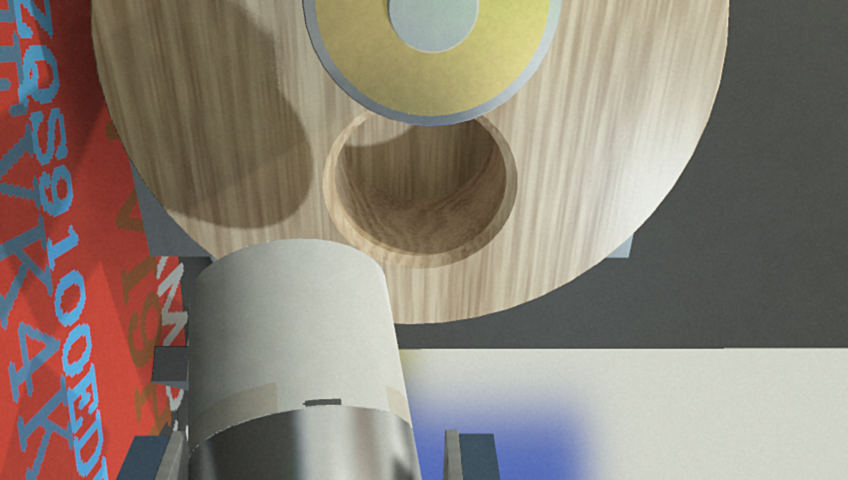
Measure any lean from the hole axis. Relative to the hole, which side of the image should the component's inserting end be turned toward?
Right
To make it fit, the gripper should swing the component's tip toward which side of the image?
Right
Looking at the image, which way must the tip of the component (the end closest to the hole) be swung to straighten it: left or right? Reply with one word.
right
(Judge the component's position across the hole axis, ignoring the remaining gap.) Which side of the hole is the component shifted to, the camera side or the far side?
The far side, 8.8 mm.
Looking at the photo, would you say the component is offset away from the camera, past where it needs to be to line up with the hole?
Yes
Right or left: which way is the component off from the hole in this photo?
It's off to the left.
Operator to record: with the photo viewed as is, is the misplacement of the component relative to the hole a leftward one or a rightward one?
Leftward
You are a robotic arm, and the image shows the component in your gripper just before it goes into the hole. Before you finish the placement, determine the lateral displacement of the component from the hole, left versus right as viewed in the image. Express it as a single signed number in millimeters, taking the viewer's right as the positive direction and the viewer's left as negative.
-22.0 mm
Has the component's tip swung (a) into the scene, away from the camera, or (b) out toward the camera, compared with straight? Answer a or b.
b
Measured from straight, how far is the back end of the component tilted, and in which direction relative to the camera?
21°, away from the camera
